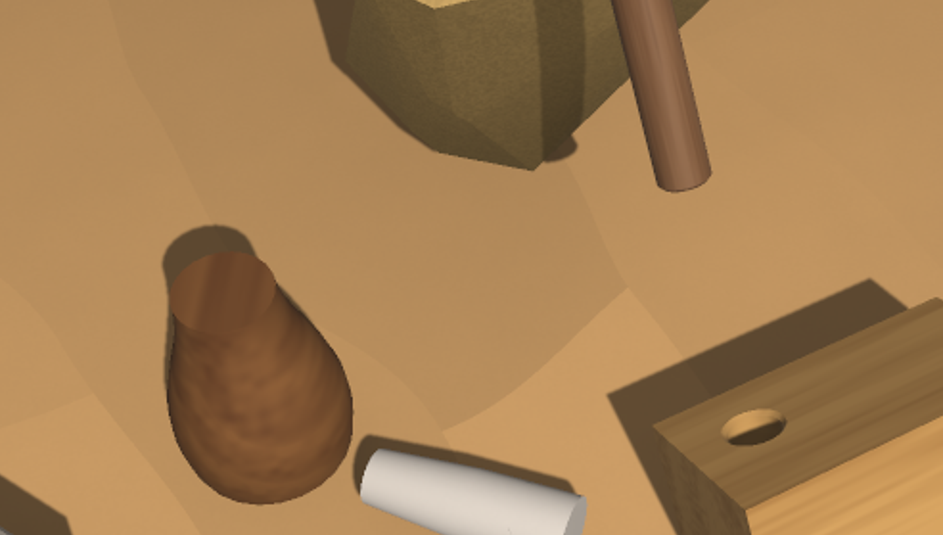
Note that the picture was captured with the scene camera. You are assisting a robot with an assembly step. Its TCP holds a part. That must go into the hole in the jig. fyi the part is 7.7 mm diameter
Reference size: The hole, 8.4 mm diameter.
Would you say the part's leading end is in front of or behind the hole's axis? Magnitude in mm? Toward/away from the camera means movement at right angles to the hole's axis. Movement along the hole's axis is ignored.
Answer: behind, 2.4 mm

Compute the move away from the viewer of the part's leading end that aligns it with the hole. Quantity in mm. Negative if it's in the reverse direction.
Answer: -2.4

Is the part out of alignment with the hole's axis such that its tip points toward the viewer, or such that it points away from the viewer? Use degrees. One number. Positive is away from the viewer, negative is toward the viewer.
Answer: 0.6
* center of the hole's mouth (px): (753, 427)
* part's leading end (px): (685, 181)
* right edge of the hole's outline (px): (781, 420)
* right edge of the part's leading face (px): (708, 176)
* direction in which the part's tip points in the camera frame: [0.21, 0.85, 0.48]
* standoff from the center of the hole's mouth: 38.9 mm
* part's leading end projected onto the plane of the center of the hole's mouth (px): (743, 421)
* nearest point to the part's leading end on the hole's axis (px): (696, 185)
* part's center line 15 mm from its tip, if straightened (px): (660, 78)
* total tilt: 0.6 degrees
